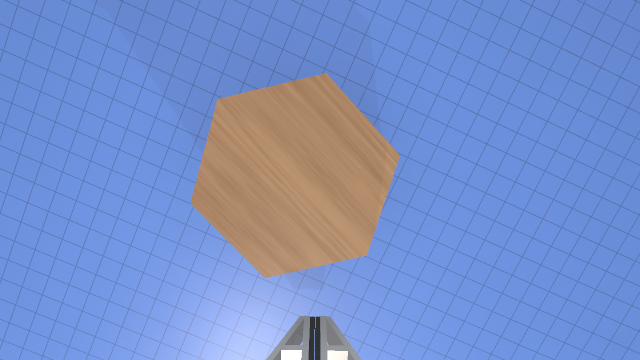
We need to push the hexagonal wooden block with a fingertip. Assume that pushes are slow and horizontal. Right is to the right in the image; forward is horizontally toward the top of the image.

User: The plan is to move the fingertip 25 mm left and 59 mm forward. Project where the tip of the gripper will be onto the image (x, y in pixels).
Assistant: [250, 185]

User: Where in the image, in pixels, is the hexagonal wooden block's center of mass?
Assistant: [297, 174]

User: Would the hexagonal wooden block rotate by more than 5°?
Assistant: Yes
